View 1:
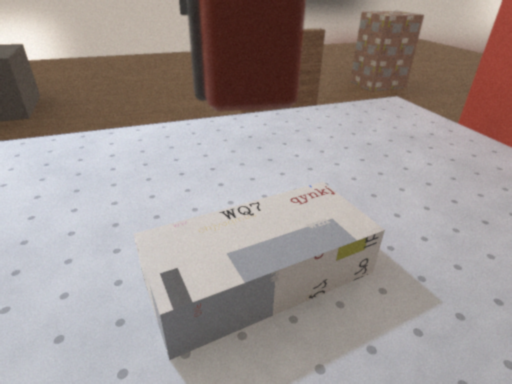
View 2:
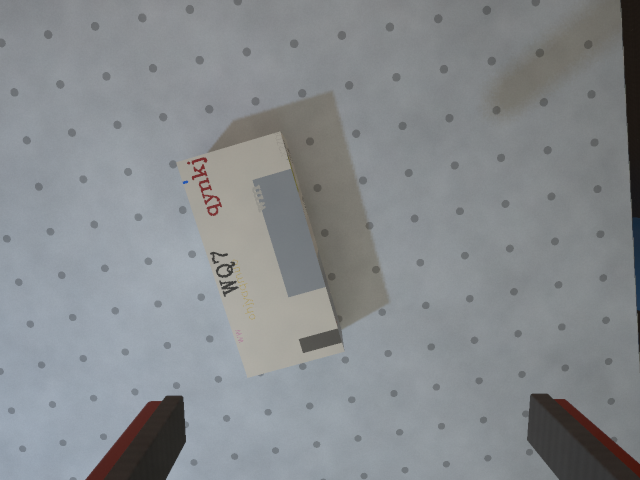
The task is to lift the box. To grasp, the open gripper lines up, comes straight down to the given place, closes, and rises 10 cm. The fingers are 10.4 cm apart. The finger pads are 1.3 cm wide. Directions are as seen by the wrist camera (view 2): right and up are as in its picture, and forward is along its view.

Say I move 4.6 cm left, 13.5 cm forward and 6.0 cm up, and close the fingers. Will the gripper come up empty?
No

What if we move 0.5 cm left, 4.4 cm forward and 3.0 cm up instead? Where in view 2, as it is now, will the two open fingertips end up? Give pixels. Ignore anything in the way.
(209, 298) and (458, 296)

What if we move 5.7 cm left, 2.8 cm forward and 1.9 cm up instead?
(60, 334) and (335, 332)
